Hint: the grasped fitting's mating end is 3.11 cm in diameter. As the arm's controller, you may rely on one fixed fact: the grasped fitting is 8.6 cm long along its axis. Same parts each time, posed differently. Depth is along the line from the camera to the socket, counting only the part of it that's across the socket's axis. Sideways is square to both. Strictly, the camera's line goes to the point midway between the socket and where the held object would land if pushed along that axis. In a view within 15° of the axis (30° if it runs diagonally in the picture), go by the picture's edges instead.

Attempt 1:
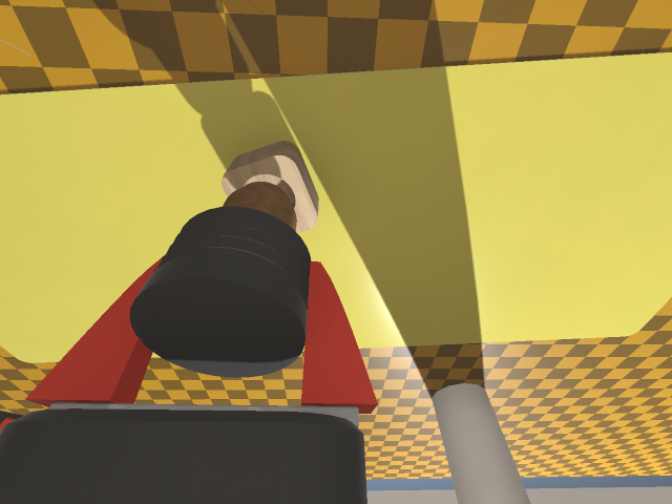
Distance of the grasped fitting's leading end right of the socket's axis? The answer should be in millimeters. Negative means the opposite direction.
-0.9

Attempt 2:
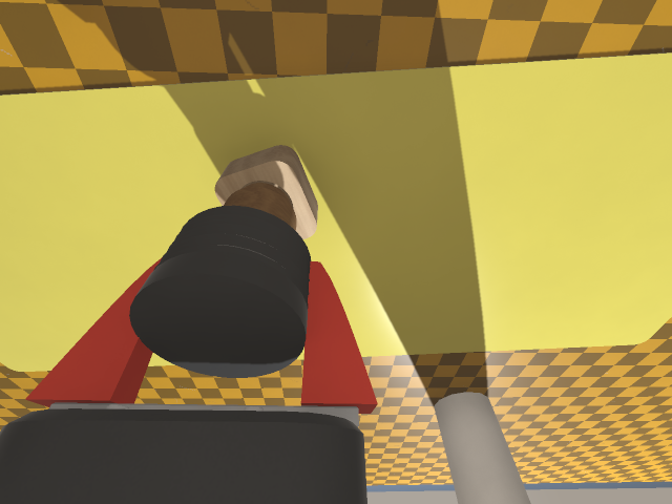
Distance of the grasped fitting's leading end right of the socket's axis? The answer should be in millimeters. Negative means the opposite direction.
-0.1

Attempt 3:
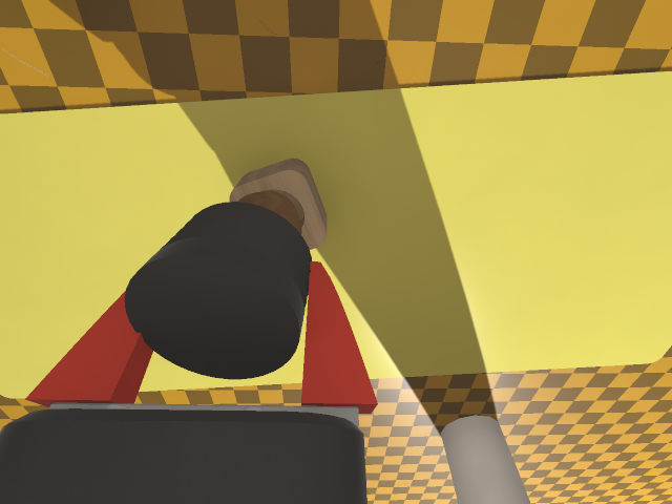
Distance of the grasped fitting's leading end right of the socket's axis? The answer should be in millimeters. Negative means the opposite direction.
-2.7

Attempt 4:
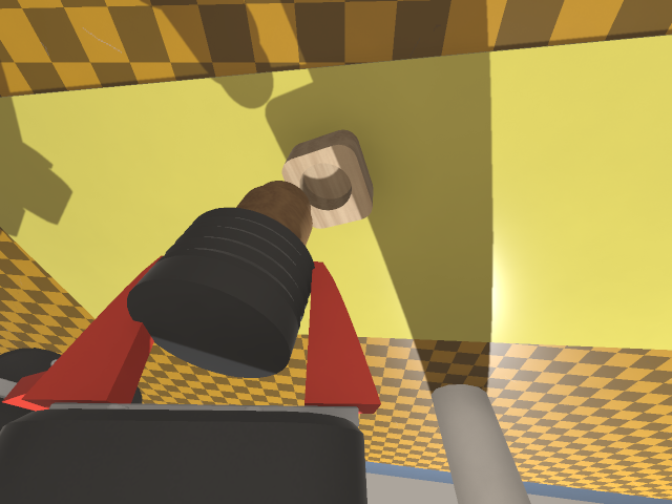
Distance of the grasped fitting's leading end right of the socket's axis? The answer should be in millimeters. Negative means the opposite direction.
-19.0

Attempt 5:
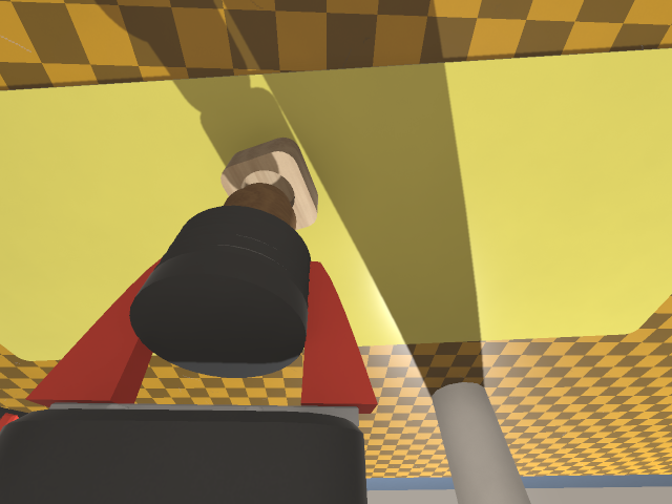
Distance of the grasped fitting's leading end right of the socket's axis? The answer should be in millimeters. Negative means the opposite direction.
0.0

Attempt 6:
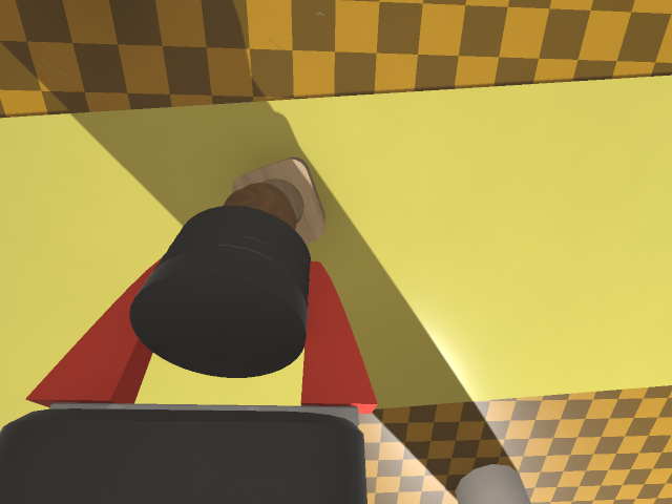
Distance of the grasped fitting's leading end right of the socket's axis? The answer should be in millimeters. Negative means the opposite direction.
-5.5

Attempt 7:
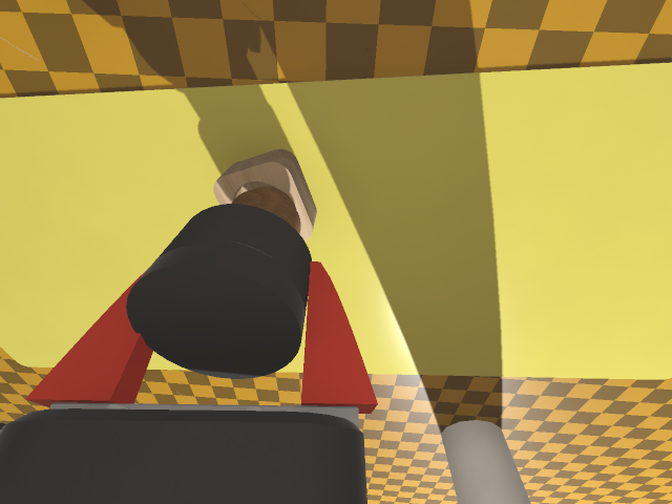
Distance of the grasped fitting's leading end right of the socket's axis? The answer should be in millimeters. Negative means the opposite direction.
+5.0

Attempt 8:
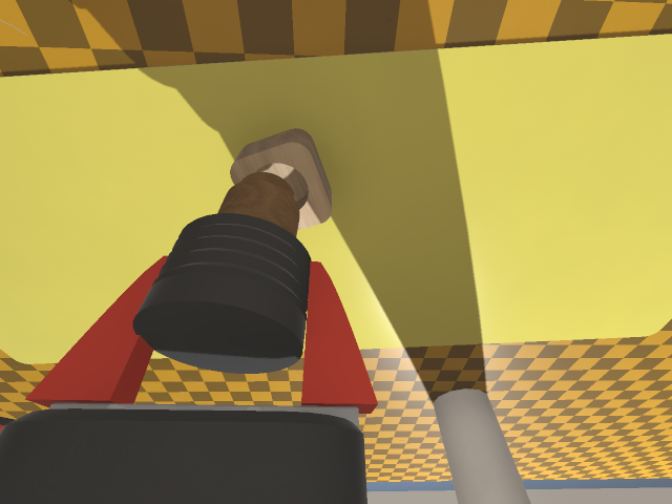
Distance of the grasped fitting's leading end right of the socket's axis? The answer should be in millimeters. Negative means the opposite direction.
-5.6
